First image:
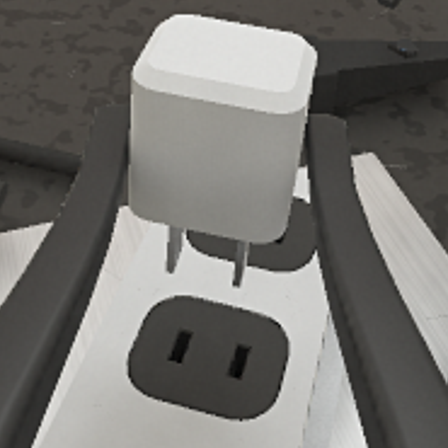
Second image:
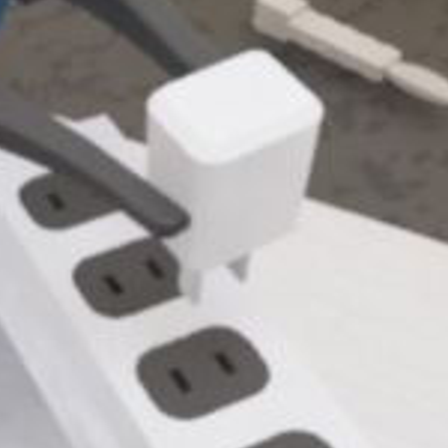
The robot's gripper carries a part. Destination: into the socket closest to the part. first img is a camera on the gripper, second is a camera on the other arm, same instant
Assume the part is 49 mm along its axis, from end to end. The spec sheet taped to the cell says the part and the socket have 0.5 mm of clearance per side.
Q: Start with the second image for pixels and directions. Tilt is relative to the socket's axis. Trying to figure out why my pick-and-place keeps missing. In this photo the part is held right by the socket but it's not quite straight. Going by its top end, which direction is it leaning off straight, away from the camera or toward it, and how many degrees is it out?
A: Toward the camera, 3°
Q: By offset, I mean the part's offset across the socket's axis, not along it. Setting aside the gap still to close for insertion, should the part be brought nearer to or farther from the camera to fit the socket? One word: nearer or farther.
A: nearer
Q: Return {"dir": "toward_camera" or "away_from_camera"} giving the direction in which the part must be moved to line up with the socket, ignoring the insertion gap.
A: {"dir": "toward_camera"}
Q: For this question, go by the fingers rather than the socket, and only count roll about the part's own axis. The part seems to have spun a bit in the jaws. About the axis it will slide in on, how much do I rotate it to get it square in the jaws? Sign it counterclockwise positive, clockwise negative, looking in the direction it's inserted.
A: 10°
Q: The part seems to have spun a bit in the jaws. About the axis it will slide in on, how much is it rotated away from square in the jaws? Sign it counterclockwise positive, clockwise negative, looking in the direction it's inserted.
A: -10°
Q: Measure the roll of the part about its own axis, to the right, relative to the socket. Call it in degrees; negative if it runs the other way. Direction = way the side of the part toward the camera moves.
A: 4
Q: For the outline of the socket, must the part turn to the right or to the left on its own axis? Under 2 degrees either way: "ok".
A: Left
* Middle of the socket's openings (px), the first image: (209, 353)
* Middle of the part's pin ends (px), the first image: (206, 268)
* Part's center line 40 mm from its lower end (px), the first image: (224, 96)
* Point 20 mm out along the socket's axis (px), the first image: (213, 289)
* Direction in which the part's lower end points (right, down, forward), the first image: [-0.11, 0.86, 0.50]
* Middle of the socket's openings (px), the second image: (202, 371)
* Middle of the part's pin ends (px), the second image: (212, 286)
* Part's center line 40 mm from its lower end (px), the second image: (230, 137)
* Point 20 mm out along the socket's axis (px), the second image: (209, 315)
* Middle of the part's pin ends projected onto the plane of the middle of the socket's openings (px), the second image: (203, 365)
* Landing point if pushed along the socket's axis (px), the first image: (201, 358)
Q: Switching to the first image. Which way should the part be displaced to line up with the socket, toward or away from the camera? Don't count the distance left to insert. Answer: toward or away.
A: away
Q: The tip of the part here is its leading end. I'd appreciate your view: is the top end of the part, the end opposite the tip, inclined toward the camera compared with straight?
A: No
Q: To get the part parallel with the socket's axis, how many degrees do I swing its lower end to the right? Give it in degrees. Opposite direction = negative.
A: 2
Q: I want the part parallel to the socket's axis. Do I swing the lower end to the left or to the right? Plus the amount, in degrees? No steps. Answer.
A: Right, 2 degrees
